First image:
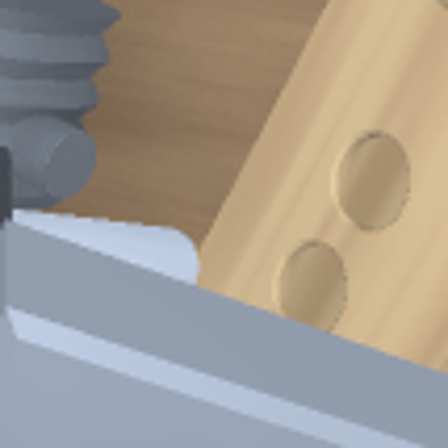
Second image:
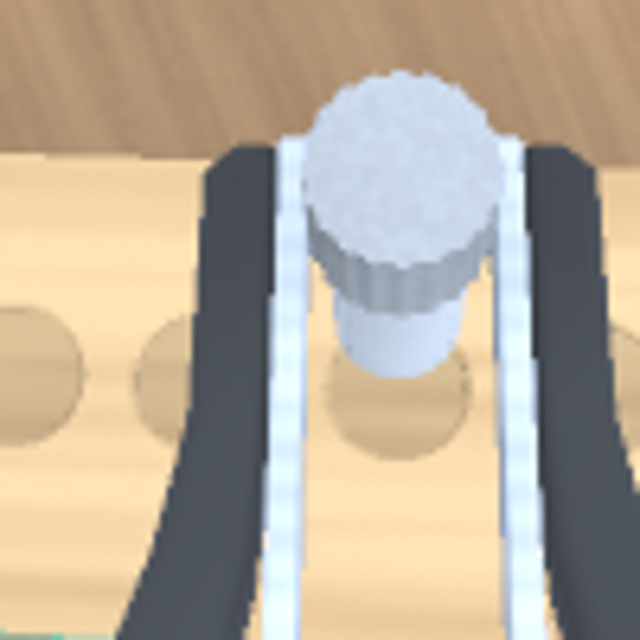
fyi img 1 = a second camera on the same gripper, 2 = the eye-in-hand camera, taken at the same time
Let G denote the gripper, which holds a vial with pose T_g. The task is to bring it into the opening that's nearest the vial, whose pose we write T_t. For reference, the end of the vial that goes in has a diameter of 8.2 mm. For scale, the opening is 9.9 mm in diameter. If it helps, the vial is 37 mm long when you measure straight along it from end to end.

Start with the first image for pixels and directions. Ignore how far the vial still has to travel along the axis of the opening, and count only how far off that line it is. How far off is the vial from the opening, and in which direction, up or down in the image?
1.6 mm up
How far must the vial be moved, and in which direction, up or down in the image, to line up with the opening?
1.6 mm down
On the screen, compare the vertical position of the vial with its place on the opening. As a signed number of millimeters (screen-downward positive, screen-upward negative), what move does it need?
+1.6 mm
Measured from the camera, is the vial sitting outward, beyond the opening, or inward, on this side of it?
Outward
